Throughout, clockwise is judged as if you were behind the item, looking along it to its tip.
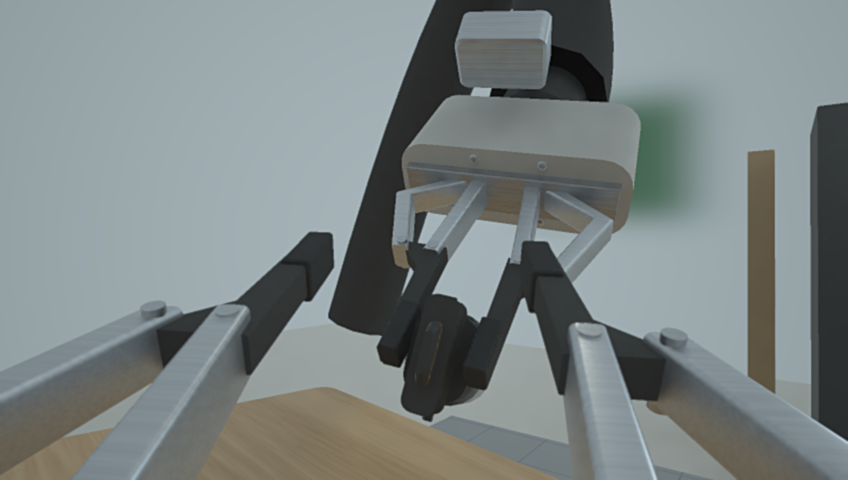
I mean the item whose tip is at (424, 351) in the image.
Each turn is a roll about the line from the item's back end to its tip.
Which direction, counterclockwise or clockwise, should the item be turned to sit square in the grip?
clockwise
